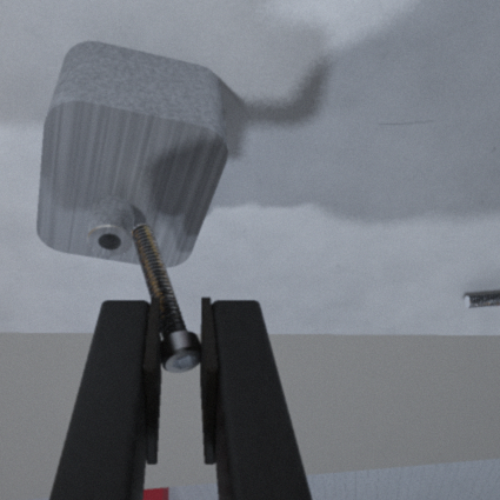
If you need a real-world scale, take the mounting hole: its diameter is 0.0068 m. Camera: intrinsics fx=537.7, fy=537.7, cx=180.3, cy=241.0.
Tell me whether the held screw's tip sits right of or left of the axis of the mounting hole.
Right
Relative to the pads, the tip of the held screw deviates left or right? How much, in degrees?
15 deg left
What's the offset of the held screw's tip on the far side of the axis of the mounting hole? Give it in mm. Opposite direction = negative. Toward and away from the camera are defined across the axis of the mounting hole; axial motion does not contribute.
-14
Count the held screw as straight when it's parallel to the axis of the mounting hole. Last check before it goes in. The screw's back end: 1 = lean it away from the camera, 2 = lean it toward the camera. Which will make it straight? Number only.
1
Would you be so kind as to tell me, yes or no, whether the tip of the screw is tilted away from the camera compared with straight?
Yes
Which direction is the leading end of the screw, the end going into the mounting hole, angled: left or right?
left
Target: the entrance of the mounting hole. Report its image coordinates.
[109, 241]
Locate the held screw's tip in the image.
[141, 231]
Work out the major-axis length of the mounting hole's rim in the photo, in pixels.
23
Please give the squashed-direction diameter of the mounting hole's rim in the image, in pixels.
16
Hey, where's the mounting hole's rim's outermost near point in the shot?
[110, 233]
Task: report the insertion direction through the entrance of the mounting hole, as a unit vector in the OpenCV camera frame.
[0.00, -0.72, 0.69]
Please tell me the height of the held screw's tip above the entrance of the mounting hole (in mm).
8
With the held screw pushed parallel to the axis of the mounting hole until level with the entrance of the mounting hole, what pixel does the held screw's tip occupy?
[143, 210]
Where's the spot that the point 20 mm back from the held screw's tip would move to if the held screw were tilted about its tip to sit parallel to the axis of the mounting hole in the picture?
[137, 290]
